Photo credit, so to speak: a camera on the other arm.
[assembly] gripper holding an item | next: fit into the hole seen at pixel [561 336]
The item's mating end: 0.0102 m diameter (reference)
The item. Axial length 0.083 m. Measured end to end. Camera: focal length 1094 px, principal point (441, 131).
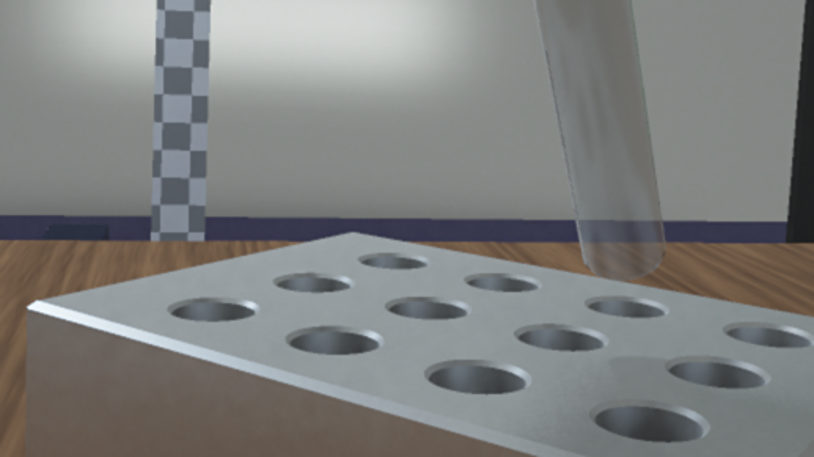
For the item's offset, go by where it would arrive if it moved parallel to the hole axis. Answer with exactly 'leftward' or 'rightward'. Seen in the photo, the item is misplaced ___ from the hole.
rightward
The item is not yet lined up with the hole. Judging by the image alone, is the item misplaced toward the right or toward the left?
Toward the right
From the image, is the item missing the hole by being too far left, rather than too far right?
No
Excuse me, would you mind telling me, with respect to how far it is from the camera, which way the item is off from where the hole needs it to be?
Too near the camera
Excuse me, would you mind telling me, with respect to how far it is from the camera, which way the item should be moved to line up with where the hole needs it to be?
Farther from the camera
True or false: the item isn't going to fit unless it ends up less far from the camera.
False
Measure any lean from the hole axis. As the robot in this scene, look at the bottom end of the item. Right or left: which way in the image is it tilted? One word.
right
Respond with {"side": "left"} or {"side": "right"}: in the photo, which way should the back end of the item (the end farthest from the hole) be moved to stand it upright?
{"side": "right"}
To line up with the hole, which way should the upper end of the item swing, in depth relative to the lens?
Away from the lens
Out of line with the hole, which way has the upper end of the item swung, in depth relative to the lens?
Toward the lens
